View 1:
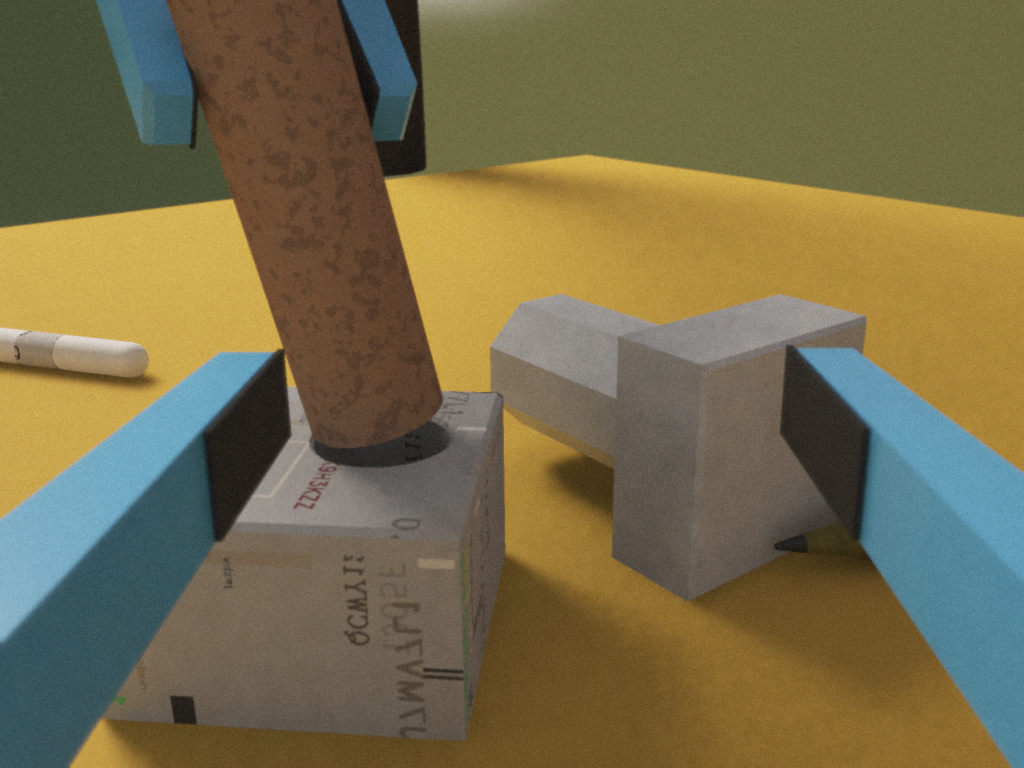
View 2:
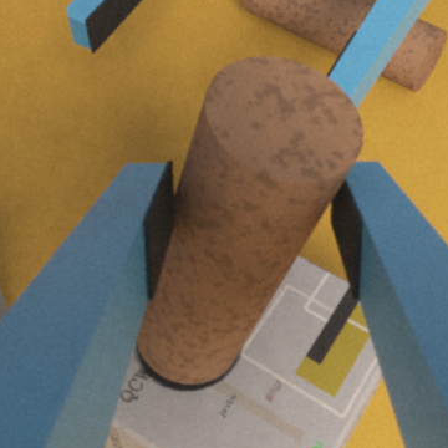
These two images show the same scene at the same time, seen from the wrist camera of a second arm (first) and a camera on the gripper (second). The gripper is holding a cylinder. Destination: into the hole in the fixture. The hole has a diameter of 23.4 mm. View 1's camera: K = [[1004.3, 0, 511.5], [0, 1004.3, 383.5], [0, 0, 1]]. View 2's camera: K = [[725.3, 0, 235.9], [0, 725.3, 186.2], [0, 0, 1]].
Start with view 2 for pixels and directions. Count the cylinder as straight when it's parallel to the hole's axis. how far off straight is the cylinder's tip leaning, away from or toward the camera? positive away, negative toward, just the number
+2°
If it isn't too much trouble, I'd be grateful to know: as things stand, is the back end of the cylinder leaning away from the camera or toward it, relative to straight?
Toward
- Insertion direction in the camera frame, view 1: [0.01, 0.94, 0.35]
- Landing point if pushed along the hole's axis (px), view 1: [378, 435]
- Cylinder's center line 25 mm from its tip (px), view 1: [336, 277]
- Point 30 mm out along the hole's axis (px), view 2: [183, 267]
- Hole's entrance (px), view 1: [382, 437]
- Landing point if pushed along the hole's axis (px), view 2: [189, 341]
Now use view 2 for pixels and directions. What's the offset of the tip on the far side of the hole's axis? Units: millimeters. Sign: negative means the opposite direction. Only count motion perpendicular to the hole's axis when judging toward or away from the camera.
-1
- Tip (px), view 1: [377, 413]
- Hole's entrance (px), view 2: [188, 337]
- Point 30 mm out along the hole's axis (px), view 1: [372, 266]
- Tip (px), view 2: [188, 332]
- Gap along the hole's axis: 4 mm
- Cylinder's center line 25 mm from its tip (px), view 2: [213, 276]
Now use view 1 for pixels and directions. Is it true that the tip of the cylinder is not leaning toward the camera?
Yes
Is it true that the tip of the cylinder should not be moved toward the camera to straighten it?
No
